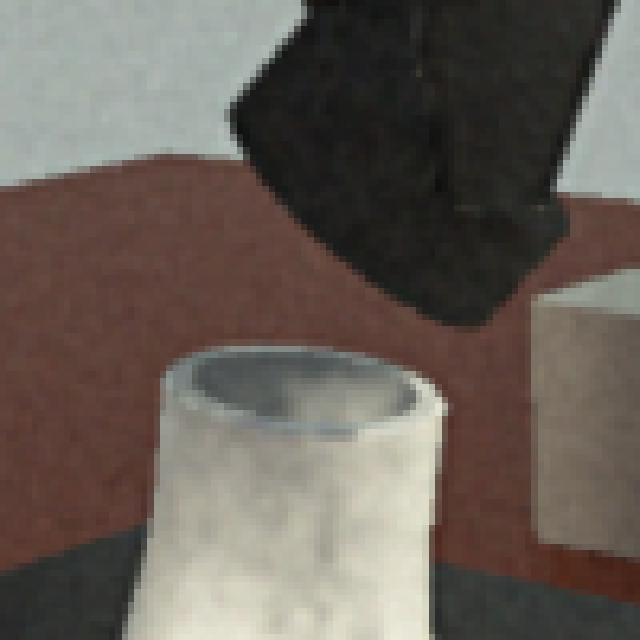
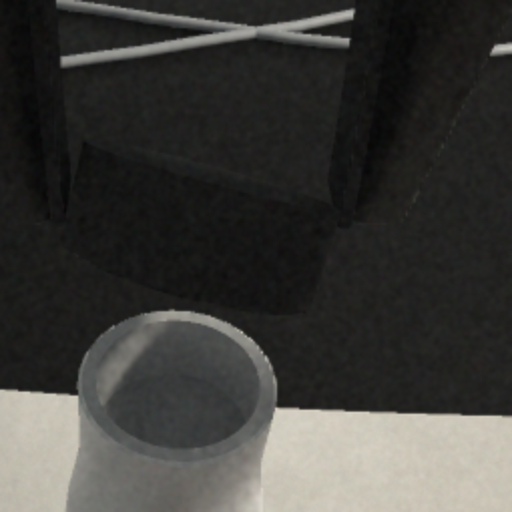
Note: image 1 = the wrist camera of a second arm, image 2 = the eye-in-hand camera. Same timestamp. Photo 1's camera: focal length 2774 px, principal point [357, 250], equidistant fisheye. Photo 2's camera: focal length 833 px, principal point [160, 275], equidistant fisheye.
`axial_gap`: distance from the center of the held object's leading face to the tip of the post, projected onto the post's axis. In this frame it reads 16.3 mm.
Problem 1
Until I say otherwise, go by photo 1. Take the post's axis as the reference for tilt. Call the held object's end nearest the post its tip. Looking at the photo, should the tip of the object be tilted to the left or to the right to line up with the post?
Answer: To the right.
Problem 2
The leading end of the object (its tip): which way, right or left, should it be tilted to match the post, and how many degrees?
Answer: Right, 34°
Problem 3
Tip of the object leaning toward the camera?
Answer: No
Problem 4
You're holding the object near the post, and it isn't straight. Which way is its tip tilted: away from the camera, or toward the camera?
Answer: away
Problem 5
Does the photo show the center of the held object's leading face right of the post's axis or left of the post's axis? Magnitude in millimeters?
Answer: Right, 3.1 mm
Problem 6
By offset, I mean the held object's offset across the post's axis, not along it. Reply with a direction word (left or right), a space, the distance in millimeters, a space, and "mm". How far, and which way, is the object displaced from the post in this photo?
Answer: right 3.1 mm
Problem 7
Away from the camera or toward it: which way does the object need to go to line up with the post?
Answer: toward
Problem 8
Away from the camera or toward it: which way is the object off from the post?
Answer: away
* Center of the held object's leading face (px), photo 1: [357, 214]
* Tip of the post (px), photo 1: [304, 386]
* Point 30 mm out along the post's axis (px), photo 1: [338, 63]
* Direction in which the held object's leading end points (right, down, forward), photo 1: [-0.63, 0.72, 0.28]
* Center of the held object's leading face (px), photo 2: [186, 270]
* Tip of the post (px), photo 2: [178, 380]
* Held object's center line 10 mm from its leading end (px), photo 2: [209, 187]
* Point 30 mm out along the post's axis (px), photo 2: [198, 195]
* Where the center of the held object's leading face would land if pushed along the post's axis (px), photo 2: [177, 361]
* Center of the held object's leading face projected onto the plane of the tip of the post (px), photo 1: [339, 386]
